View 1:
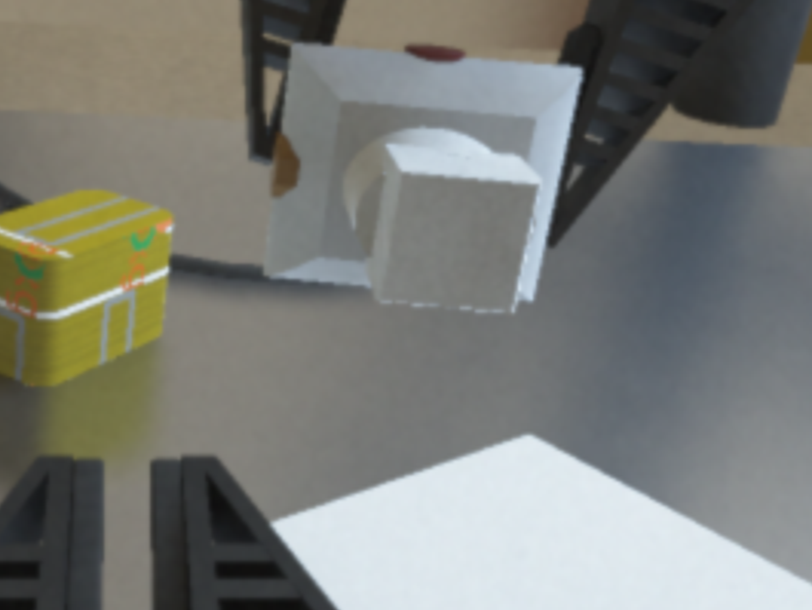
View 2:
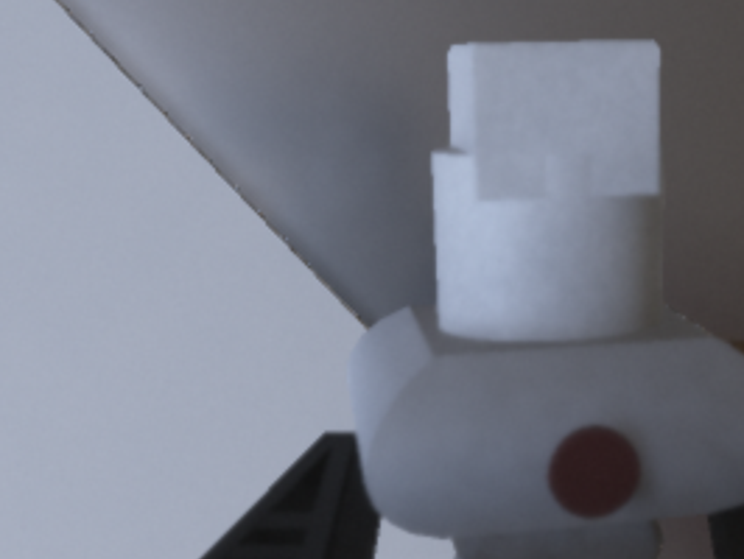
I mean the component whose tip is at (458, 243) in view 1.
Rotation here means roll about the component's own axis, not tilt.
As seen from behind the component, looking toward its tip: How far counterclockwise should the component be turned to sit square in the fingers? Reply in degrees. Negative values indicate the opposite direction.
+12
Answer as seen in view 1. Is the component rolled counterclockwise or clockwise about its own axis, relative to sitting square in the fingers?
Counterclockwise
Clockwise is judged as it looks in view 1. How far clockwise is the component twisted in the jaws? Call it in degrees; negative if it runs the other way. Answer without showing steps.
-12
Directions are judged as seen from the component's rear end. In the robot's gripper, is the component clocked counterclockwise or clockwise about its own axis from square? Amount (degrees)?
Clockwise, 12°
